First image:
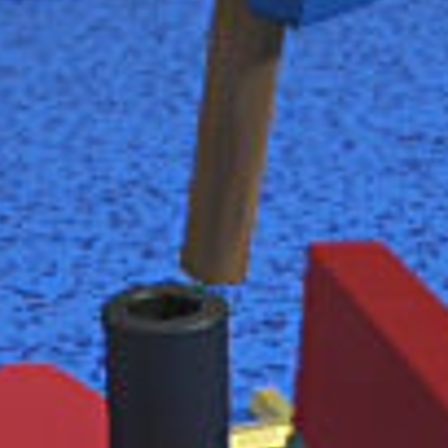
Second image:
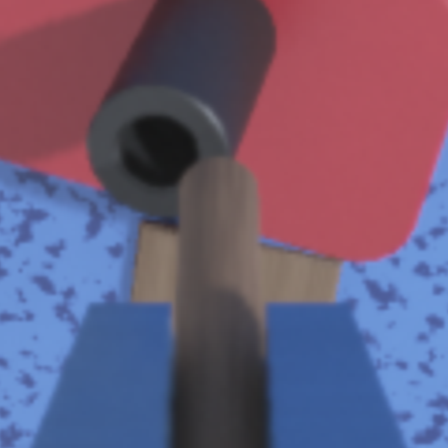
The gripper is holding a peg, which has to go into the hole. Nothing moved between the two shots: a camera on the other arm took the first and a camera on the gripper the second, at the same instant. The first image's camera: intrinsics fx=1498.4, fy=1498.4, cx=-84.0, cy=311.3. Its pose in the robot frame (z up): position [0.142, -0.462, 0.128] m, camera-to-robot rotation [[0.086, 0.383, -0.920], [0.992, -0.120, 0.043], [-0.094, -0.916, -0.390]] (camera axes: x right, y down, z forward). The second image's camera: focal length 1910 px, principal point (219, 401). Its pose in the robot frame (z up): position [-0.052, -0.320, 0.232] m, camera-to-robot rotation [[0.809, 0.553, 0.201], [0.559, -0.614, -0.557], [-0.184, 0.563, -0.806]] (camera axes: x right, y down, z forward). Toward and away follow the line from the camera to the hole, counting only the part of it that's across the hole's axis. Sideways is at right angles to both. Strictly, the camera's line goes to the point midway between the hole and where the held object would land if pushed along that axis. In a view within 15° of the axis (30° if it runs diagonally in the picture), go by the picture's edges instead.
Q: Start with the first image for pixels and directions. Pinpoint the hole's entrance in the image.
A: (164, 304)

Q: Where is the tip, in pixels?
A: (212, 272)

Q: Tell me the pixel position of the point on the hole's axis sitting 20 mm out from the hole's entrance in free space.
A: (159, 153)

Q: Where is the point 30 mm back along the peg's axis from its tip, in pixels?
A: (245, 38)

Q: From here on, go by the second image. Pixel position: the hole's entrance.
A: (157, 154)

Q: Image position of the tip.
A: (219, 189)

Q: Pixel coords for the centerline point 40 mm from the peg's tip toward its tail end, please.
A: (219, 410)

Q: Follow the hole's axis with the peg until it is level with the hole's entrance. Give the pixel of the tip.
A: (229, 161)

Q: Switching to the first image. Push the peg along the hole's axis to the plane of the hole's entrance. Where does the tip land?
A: (213, 319)

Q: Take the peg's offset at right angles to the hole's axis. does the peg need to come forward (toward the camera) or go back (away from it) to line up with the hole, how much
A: back, 5.3 mm

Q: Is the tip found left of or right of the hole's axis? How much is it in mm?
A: right, 6.0 mm

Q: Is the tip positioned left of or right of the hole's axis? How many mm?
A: right, 6.0 mm
